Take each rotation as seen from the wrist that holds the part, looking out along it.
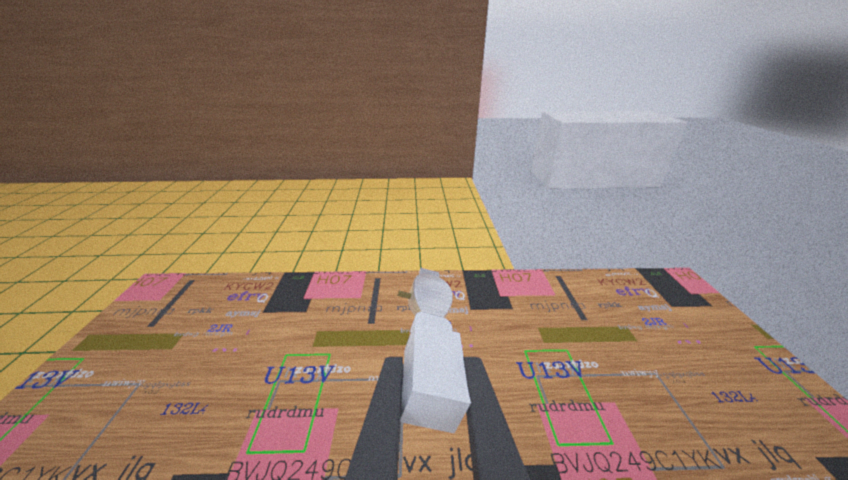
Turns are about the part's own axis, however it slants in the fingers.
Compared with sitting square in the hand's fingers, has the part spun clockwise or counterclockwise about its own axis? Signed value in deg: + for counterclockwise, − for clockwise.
-17.1
